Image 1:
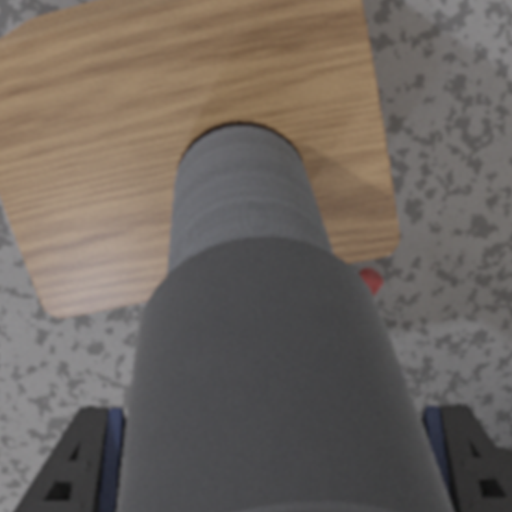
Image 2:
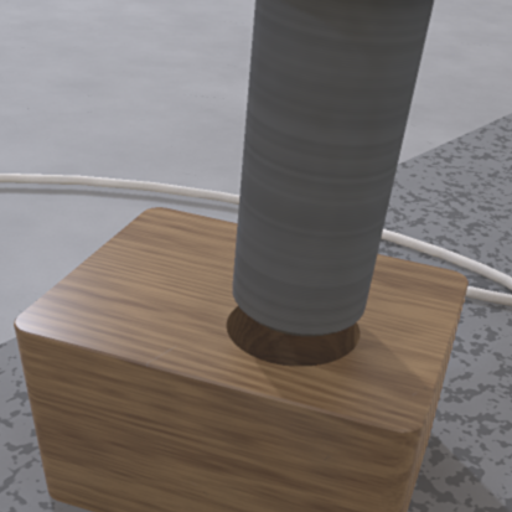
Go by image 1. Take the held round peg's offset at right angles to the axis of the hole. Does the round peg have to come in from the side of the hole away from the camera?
No

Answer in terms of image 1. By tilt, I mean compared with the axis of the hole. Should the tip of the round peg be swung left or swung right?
It should be swung right.

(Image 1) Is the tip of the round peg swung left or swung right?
It's swung left.

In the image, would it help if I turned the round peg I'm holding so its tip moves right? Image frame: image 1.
Yes
